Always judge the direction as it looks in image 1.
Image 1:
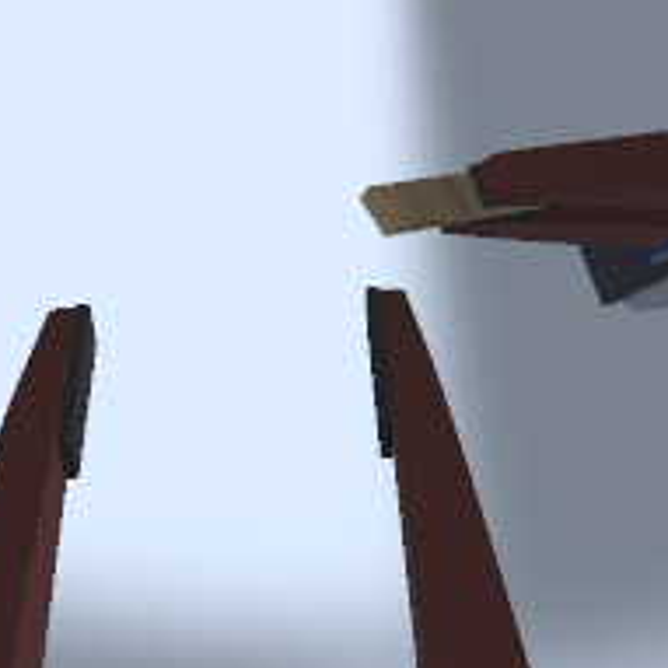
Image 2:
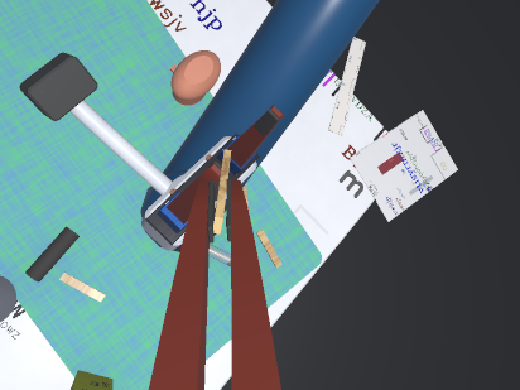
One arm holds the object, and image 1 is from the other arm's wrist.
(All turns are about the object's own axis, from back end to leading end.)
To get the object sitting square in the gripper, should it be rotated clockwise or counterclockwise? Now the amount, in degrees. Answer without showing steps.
Clockwise, 13°
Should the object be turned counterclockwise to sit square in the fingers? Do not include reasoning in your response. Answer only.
No
